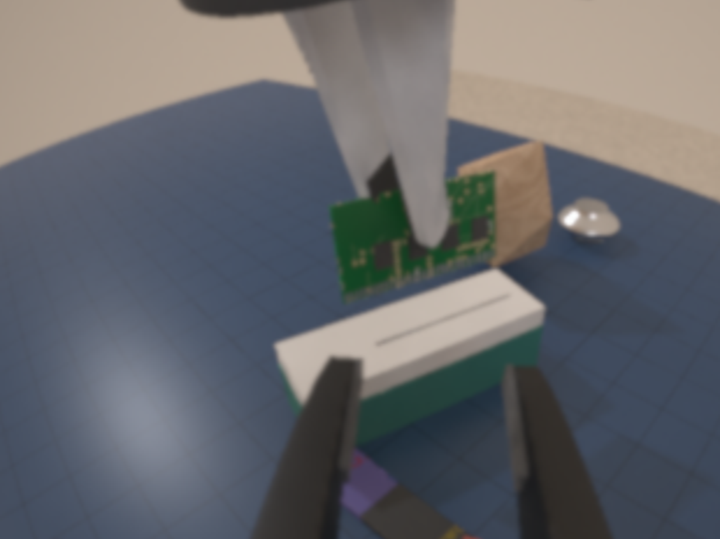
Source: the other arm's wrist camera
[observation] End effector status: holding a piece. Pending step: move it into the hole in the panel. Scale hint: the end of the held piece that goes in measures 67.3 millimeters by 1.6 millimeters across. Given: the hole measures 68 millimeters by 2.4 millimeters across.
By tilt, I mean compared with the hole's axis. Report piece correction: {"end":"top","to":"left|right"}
{"end":"top","to":"right"}
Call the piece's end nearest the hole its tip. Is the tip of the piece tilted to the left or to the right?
The tip is tilted to the right.
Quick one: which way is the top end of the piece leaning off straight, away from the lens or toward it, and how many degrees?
Away from the lens, 7°
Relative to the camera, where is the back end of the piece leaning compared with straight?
Away from the camera
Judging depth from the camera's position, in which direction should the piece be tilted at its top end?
Toward the camera's position
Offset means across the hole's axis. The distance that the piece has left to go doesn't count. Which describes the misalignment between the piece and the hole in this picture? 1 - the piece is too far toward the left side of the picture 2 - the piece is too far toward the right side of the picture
1
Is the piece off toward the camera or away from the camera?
toward the camera
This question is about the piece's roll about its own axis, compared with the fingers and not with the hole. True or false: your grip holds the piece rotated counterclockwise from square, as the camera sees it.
False
